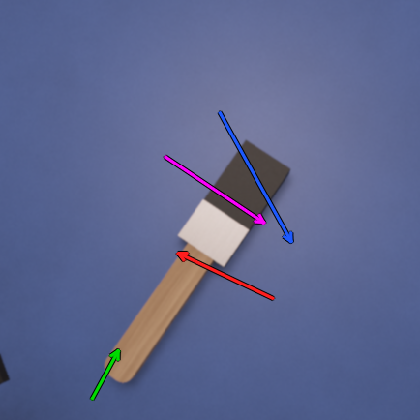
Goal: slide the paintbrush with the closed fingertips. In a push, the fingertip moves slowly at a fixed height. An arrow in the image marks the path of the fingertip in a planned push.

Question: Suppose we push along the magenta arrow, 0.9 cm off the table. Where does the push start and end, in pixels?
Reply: From (165, 156) to (263, 222)

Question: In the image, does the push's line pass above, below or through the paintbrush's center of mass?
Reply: Above it

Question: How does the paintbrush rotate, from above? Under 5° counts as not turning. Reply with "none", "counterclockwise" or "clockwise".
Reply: clockwise
